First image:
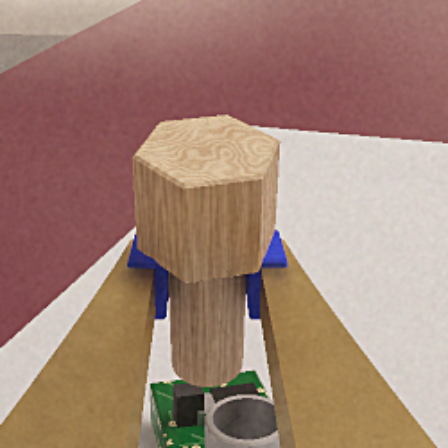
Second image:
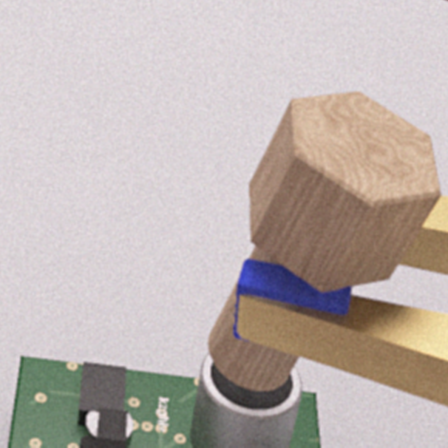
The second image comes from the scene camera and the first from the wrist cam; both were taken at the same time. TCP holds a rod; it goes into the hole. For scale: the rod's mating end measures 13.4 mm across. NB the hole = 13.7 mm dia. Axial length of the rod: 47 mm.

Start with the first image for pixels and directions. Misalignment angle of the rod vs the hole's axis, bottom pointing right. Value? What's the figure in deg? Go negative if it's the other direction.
0
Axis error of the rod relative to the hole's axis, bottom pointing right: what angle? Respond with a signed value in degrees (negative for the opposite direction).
0
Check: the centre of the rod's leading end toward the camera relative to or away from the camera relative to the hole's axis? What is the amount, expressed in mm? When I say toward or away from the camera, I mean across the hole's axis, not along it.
away, 0.4 mm
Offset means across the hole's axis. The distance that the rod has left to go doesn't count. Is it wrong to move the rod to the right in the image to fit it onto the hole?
No
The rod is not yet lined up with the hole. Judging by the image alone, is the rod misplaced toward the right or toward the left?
Toward the left
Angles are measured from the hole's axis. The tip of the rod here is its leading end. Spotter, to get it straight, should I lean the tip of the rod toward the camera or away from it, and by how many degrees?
Toward the camera, 12°
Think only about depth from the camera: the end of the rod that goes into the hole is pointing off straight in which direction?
Away from the camera
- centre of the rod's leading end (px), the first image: (207, 361)
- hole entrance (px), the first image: (247, 418)
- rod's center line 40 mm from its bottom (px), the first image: (207, 182)
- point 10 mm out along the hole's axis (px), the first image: (249, 377)
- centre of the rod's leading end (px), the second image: (248, 354)
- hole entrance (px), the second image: (251, 377)
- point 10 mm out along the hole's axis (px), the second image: (259, 334)
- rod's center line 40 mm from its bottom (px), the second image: (347, 176)
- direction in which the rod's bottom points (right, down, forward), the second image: [-0.22, 0.77, 0.59]
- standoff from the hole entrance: 13.3 mm
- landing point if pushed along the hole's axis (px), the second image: (237, 411)
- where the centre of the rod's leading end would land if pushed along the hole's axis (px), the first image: (207, 416)
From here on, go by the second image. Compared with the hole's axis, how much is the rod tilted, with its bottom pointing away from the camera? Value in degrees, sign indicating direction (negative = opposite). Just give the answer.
1
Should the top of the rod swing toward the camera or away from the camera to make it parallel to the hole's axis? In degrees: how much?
away, 1 deg
